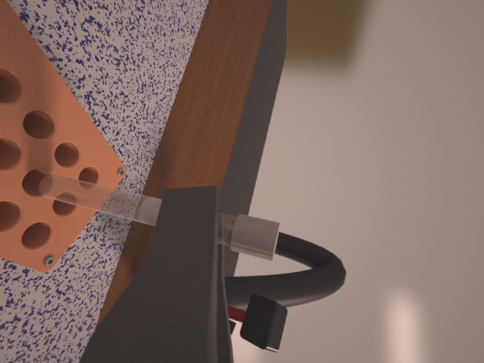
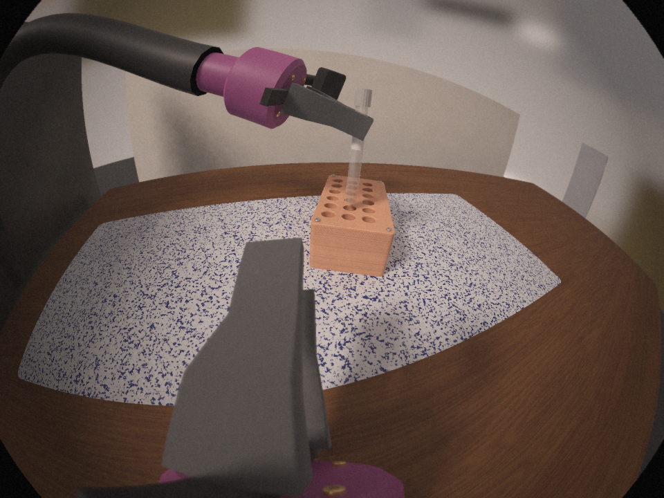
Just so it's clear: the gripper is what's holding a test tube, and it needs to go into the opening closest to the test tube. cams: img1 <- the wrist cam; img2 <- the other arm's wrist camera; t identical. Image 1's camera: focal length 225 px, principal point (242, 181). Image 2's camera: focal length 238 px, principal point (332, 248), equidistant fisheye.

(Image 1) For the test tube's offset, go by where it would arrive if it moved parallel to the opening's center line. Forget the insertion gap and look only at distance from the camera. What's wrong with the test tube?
Too far from the camera.
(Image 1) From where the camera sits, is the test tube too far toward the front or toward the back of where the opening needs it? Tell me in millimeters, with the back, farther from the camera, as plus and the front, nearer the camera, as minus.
+1 mm
